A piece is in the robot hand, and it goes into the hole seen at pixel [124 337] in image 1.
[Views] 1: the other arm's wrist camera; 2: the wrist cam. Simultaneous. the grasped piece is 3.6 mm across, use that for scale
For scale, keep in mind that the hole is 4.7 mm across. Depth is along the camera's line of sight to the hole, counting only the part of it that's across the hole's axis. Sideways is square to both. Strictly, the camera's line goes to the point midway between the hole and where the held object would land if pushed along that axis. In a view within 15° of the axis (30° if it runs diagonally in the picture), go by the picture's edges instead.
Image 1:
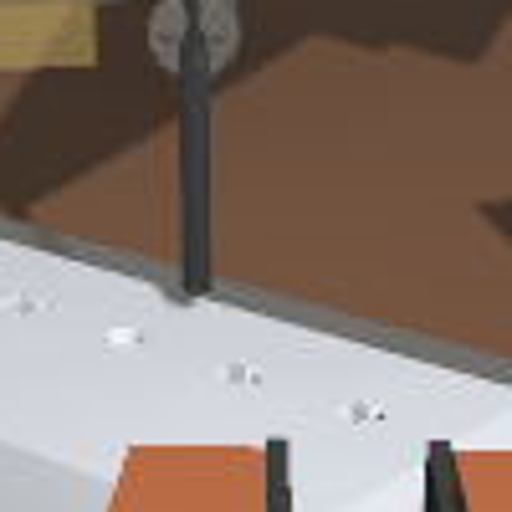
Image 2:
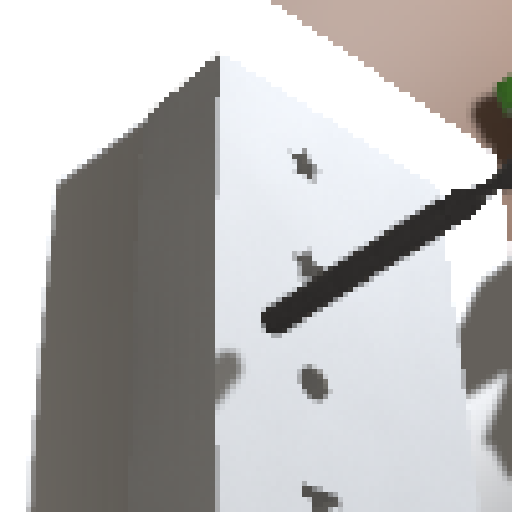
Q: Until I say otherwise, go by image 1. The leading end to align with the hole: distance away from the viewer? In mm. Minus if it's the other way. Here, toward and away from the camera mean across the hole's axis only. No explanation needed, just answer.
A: -6.0

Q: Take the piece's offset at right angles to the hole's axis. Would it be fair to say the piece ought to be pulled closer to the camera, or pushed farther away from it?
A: pulled
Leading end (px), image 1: (197, 290)
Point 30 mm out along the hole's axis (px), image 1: (119, 96)
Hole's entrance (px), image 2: (314, 383)
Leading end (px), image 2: (270, 323)
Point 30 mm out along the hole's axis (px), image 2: (500, 275)
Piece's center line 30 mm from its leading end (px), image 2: (461, 204)
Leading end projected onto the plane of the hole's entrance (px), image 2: (250, 336)
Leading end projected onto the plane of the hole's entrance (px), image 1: (197, 318)
